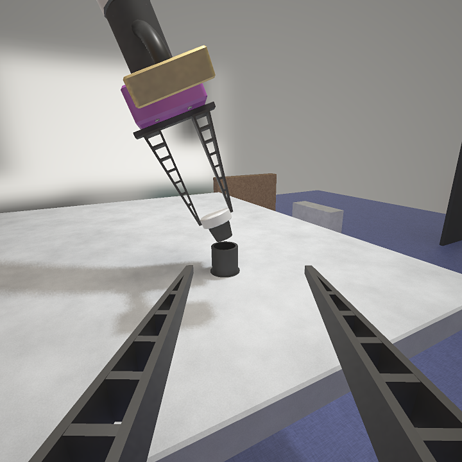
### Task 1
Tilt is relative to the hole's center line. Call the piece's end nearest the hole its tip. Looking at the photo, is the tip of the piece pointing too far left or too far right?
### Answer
It's pointing too far right.

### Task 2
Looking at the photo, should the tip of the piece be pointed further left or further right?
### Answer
It should be pointed further left.

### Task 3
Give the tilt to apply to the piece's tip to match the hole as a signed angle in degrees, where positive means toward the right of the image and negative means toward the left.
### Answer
-21°
